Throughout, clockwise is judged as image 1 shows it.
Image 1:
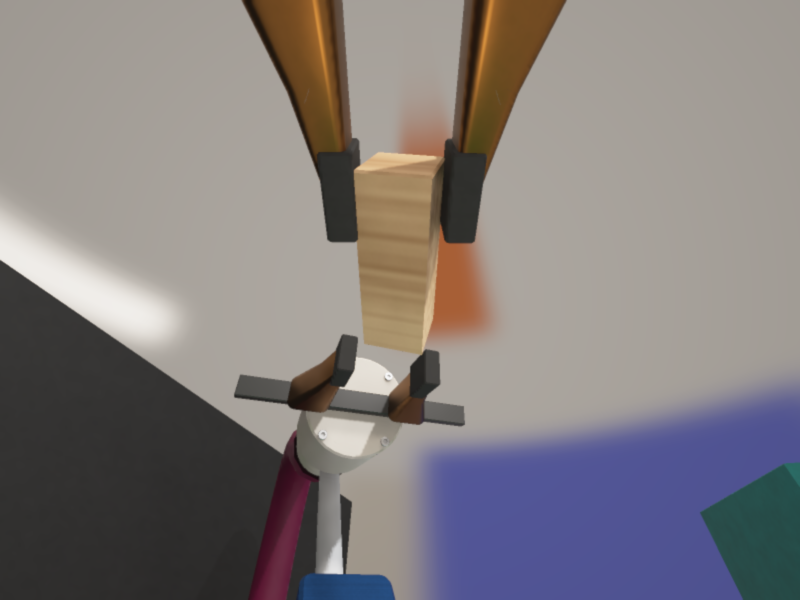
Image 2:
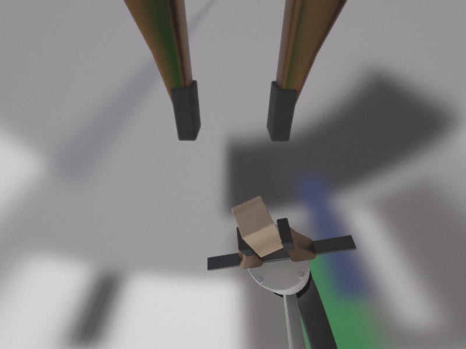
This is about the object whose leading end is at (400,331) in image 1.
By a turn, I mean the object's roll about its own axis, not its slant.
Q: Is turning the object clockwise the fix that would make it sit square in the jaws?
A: No
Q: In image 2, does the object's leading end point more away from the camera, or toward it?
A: Toward
